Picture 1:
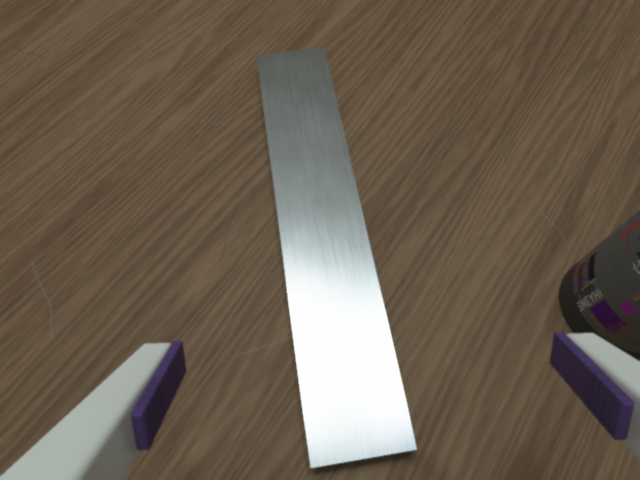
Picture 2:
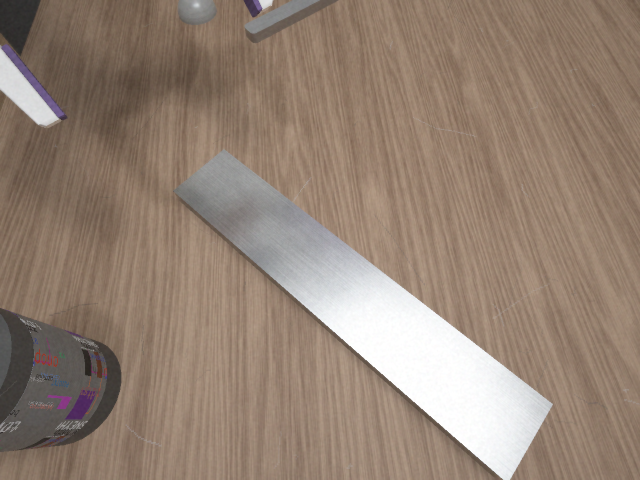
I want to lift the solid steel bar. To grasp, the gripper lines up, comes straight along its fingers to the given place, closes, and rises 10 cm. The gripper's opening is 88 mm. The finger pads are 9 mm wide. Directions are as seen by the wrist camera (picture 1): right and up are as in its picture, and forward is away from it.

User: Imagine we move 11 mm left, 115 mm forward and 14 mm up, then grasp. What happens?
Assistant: It swings in the fingers, since they grip too far from its center of mass.
